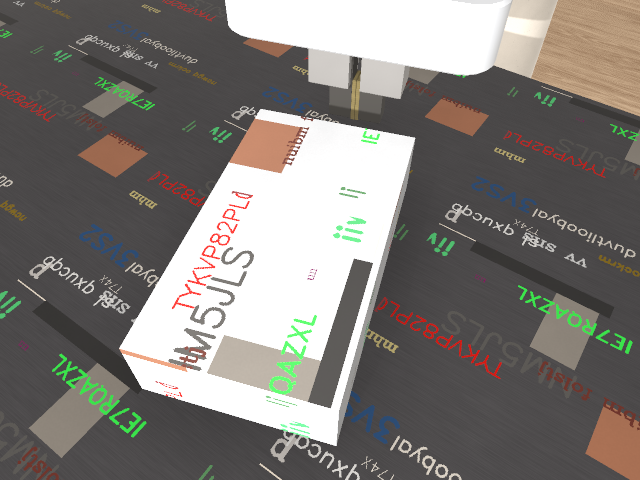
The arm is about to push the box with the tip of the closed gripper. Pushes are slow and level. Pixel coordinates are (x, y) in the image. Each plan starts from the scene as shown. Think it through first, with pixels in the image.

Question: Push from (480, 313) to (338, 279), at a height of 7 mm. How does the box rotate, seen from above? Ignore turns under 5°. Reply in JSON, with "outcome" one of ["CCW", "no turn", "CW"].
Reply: Center of mass: (292, 250)
Looking along the push, its line passes 2 mm left of the center of mass.
That leaves almost no lever to turn it.
Answer: {"outcome": "no turn"}

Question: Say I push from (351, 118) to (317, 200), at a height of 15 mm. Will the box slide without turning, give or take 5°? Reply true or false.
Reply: Center of mass: (292, 250)
Looking along the push, its line passes 1 mm left of the center of mass.
That leaves almost no lever to turn it.
Answer: true

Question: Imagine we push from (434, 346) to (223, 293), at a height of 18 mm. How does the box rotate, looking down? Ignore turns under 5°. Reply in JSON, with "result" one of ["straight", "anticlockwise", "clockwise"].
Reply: Center of mass: (292, 250)
Looking along the push, its line passes 32 mm left of the center of mass.
Pushing on the left turns it clockwise.
Answer: {"result": "clockwise"}

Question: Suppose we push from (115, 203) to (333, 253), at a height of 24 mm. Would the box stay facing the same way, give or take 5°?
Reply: Center of mass: (292, 250)
Looking along the push, its line passes 1 mm right of the center of mass.
That leaves almost no lever to turn it.
Answer: Yes.

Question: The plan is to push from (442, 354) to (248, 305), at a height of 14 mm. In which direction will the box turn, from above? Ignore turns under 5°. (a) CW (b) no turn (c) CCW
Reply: Center of mass: (292, 250)
Looking along the push, its line passes 32 mm left of the center of mass.
Pushing on the left turns it clockwise.
Answer: a
